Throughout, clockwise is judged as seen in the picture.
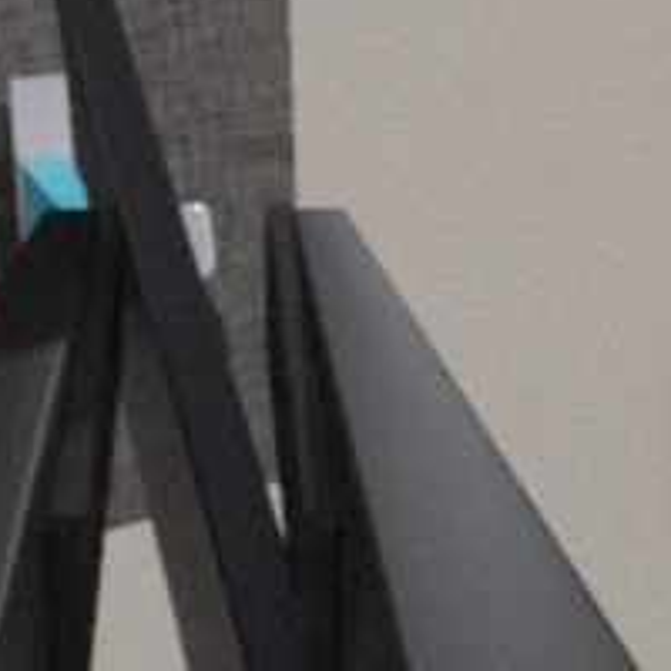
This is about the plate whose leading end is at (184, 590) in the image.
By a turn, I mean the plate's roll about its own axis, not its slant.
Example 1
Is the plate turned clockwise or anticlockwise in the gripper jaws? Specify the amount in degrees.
16° anticlockwise
